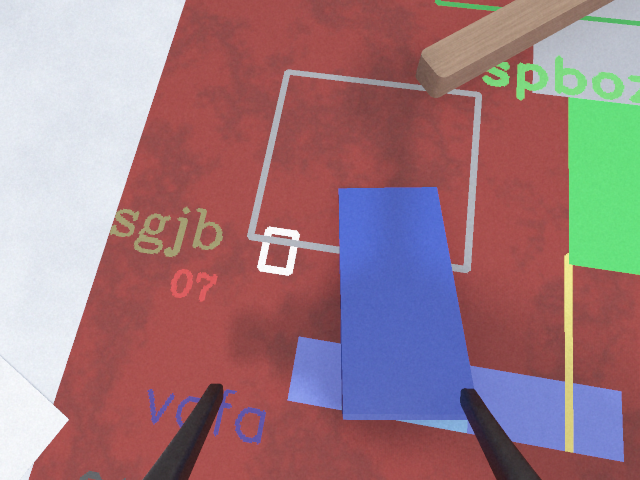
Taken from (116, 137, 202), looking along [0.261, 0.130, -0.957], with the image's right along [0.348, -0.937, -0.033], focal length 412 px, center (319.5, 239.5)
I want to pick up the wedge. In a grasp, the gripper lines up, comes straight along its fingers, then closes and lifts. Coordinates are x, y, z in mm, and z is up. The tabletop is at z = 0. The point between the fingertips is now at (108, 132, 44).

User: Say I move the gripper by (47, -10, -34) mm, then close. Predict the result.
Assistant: It's held firmly, and lifts cleanly.

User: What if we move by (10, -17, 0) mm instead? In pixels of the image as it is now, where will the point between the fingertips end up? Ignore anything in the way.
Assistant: (395, 384)

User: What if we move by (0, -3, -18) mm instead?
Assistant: (348, 393)

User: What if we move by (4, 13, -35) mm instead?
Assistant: (315, 369)

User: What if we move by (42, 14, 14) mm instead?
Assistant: (344, 263)

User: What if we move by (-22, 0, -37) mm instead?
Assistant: (322, 438)
